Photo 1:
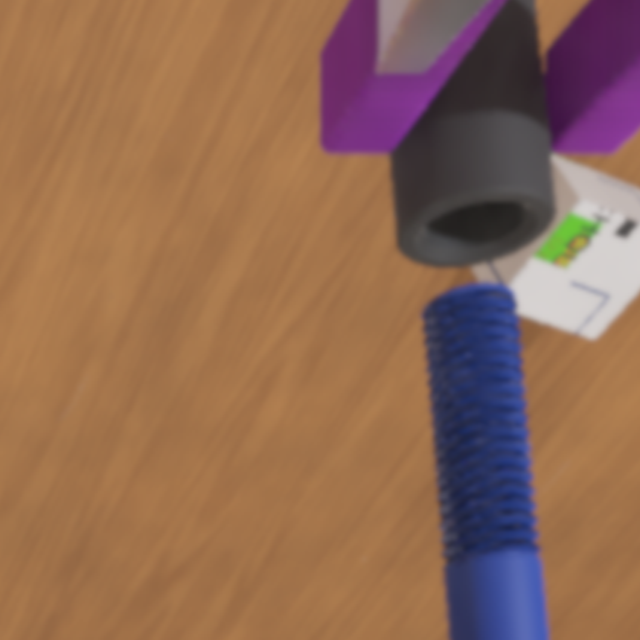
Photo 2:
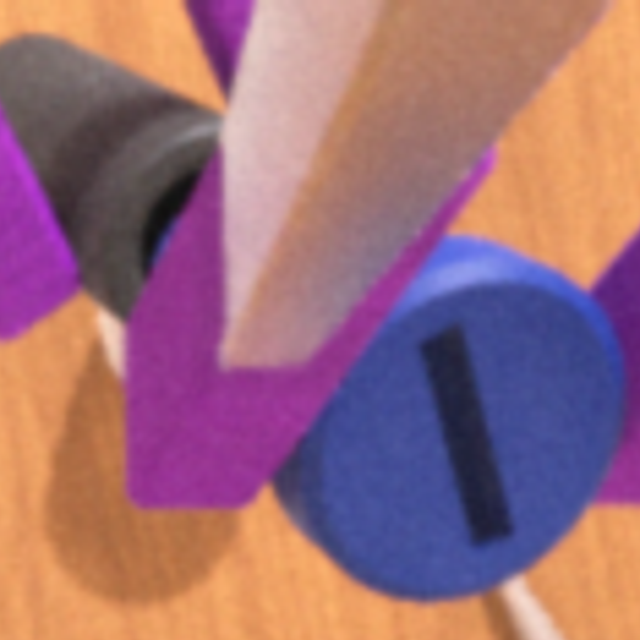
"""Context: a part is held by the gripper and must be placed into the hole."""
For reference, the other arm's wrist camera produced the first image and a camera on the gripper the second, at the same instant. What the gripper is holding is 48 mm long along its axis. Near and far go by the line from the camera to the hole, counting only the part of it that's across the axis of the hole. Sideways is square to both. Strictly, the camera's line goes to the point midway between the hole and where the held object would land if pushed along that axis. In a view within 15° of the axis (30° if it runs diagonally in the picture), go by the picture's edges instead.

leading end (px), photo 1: (468, 303)
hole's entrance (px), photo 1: (475, 232)
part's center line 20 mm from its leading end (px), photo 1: (488, 523)
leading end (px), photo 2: (214, 269)
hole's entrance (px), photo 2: (209, 243)
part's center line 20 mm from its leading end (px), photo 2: (303, 329)
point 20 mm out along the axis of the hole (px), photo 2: (294, 299)
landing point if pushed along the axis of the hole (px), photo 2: (187, 251)
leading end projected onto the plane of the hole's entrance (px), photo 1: (462, 230)
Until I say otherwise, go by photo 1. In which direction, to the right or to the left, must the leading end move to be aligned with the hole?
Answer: right
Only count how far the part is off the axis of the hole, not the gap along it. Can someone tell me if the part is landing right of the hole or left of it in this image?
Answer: It's landing left of it.
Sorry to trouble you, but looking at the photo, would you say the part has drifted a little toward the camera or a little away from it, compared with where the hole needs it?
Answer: toward
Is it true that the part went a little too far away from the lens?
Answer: No
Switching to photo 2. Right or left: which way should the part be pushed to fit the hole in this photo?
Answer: It should be pushed to the right.
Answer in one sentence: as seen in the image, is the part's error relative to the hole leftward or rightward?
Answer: Its error is leftward.
